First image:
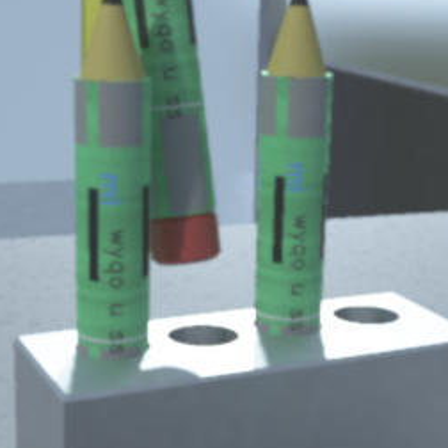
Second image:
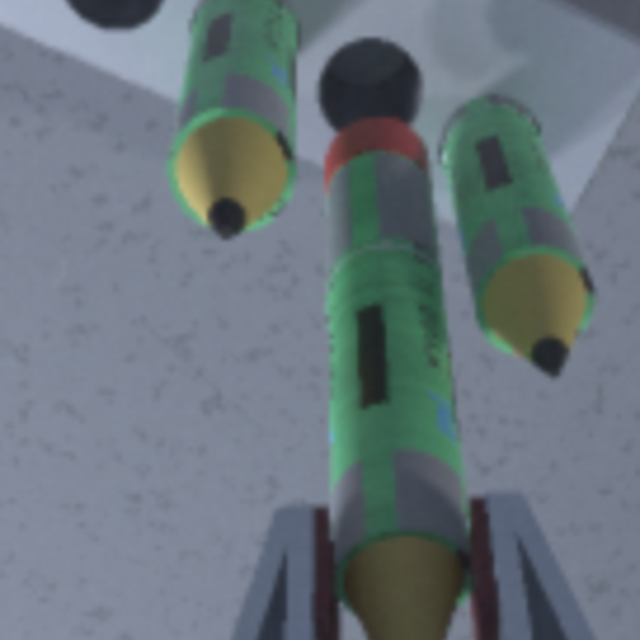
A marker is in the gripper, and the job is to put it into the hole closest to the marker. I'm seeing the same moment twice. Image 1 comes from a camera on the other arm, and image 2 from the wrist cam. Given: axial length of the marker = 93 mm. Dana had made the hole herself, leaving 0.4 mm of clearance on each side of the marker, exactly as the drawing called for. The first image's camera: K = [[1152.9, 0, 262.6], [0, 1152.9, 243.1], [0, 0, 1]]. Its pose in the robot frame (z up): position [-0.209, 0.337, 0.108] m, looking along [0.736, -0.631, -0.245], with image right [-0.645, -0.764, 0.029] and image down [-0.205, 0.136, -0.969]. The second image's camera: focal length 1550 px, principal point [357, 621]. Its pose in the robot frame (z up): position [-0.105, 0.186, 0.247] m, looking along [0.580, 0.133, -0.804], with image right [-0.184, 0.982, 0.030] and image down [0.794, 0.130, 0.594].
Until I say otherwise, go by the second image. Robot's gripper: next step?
Tilt the marker's back end 10° nearer to the camera, pivoting on its leading end. Shift the marker 4 mm nearer to the camera. Then slide it straight in.

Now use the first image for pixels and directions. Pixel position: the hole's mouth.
[203, 335]

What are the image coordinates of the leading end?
[187, 260]

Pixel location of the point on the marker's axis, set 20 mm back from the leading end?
[174, 157]

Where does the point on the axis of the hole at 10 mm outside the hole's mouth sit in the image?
[204, 285]

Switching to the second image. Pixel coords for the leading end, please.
[376, 161]

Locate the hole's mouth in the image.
[370, 92]

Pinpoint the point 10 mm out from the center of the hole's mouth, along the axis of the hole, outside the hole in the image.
[373, 116]

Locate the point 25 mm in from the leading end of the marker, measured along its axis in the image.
[384, 272]

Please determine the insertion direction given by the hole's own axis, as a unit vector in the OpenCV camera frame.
[-0.03, -0.59, 0.80]

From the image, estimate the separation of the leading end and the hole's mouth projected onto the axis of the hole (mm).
14

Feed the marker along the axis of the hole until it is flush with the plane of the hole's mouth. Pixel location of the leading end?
[372, 124]

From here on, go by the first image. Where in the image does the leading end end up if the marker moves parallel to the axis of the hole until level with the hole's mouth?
[186, 330]
